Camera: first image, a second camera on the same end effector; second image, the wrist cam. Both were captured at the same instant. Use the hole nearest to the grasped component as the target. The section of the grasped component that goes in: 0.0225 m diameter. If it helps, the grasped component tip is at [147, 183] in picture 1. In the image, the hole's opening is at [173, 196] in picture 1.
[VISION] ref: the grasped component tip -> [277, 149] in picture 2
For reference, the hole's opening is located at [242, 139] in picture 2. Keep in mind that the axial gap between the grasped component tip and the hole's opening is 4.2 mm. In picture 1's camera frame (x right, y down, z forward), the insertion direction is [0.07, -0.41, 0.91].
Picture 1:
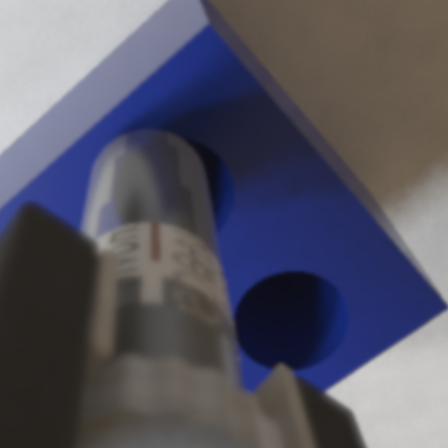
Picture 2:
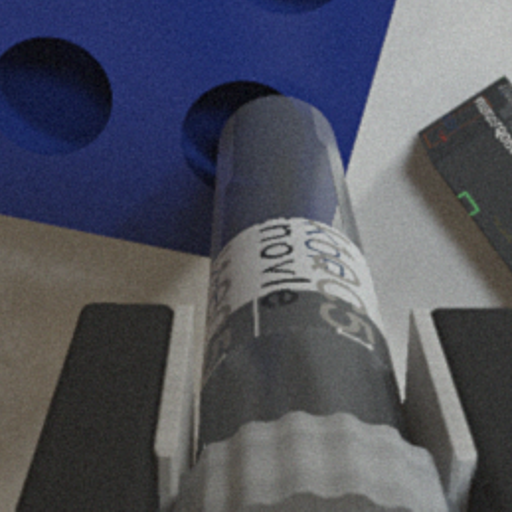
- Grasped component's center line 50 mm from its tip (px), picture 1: [147, 297]
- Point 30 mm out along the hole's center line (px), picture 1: [178, 256]
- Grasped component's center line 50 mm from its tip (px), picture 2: [290, 295]
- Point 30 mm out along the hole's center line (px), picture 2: [241, 210]
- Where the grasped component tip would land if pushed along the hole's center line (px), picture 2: [276, 140]
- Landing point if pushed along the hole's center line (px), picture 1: [147, 176]

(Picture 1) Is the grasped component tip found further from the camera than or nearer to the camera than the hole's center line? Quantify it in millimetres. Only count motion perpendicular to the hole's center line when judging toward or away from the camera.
Nearer, 4.4 mm

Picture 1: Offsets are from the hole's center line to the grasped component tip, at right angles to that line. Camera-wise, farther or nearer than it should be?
Nearer

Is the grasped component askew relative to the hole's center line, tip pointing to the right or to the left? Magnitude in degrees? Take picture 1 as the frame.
0°

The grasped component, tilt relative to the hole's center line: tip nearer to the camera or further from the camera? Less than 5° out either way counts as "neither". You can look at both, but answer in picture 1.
neither

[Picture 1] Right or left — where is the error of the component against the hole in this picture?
Left

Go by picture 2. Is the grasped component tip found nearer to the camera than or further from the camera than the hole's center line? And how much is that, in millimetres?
Further, 0.5 mm

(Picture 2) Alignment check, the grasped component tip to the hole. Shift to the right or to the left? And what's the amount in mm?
Left, 6.6 mm

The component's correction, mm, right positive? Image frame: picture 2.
-6.6 mm
